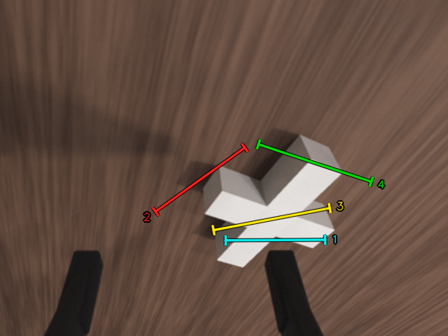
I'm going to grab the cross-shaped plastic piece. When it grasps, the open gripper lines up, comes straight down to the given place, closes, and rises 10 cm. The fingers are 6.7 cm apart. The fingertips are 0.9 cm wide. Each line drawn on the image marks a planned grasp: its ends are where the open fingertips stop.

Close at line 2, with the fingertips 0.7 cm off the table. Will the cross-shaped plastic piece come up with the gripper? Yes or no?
No
